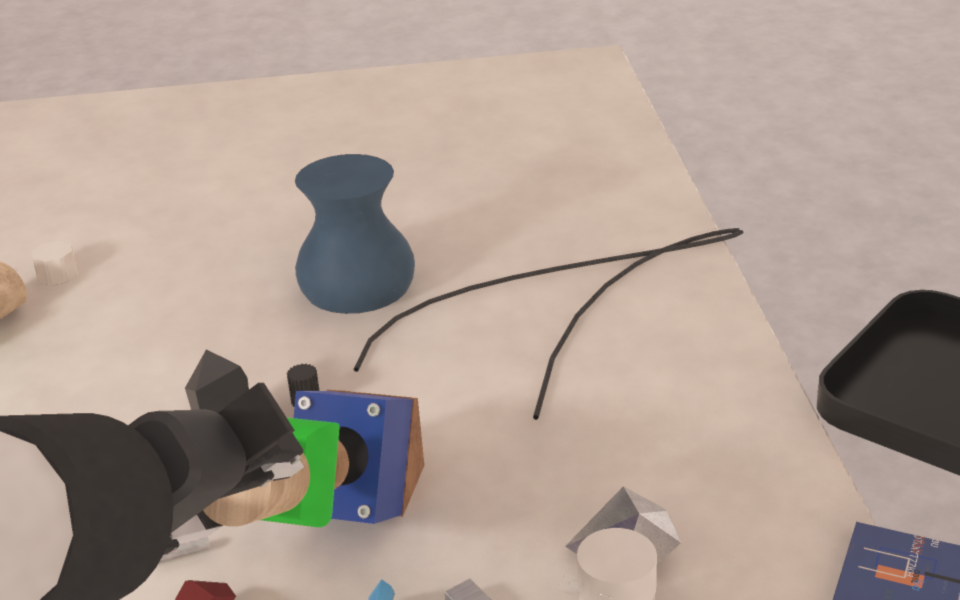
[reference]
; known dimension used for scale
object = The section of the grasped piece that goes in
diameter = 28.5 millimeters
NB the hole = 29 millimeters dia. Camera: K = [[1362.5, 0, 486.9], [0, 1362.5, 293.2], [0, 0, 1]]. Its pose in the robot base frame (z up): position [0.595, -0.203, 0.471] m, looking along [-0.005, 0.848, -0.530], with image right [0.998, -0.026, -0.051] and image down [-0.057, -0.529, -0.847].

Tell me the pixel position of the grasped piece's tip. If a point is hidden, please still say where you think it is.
[321, 462]
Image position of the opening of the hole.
[340, 455]
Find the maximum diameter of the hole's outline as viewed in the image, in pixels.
59
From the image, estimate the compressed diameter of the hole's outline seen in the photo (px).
56
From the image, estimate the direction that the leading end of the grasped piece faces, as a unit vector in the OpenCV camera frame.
[0.24, 0.03, 0.97]
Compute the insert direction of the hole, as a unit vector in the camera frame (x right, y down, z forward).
[0.21, 0.07, 0.97]
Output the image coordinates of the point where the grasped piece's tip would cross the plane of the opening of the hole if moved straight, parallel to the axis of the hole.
[333, 460]
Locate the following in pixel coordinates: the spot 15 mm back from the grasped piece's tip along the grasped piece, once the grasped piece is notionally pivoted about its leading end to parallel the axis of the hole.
[310, 464]
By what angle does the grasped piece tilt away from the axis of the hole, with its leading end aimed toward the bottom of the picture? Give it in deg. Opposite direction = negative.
-1.9
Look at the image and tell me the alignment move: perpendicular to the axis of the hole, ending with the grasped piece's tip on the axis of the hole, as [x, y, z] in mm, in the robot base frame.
[3.3, 0.8, 2.3]
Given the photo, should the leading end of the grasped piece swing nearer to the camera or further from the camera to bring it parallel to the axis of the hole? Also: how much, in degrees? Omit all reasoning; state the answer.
1.6° further
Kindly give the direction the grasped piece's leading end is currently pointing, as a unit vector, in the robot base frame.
[0.23, 0.80, -0.55]
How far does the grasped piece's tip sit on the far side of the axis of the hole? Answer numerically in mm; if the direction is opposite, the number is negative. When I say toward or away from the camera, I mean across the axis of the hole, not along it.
3.6
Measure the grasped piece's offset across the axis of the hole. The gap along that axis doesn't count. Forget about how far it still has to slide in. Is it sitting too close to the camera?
No
